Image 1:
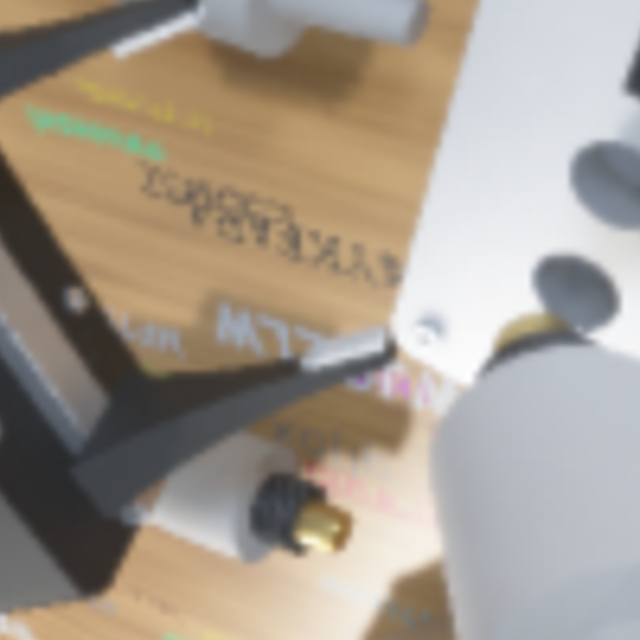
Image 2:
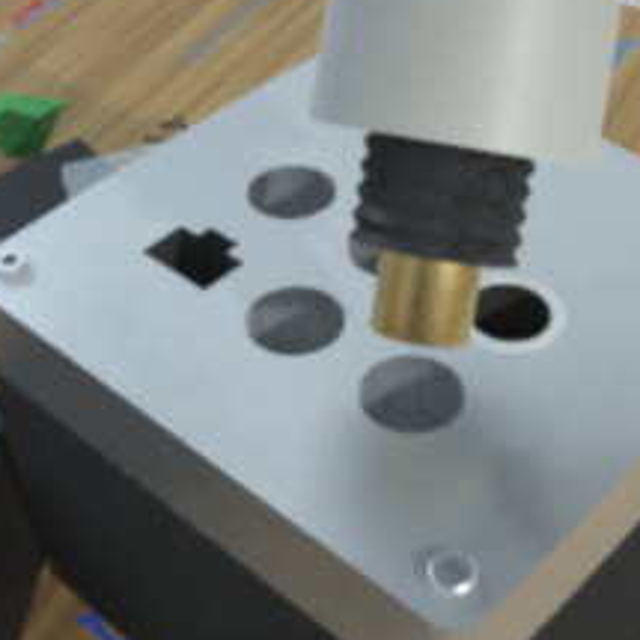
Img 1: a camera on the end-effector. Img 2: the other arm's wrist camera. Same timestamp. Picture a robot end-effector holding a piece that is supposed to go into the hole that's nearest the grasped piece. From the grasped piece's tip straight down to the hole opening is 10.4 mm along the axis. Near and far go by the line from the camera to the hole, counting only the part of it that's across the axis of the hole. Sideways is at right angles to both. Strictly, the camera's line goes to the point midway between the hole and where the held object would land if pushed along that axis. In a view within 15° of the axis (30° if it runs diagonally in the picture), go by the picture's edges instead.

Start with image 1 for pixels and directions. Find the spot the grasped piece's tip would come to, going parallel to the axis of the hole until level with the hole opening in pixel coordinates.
(567, 296)
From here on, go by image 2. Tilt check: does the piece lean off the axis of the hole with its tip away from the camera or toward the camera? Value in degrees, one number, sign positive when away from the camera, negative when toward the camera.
-33
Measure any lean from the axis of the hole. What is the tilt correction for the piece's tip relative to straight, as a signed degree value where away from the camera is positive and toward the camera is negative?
+33°
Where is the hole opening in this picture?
(411, 393)
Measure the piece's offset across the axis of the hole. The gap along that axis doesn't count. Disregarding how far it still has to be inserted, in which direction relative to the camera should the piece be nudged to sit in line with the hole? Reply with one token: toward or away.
away
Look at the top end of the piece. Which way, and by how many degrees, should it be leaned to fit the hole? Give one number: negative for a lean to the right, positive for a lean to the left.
+7°
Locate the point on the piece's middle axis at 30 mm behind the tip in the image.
(465, 57)
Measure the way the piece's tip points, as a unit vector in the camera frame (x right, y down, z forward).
[-0.15, 0.92, 0.36]
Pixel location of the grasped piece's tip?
(418, 336)
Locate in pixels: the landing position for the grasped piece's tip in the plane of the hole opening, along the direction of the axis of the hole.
(415, 402)
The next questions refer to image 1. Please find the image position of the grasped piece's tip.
(533, 346)
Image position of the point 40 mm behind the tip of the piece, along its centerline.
(597, 577)
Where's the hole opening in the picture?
(575, 292)
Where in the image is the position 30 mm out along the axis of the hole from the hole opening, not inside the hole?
(468, 447)
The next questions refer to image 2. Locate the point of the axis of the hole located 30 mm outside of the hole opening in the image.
(418, 180)
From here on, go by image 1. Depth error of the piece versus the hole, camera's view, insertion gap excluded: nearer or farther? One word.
farther
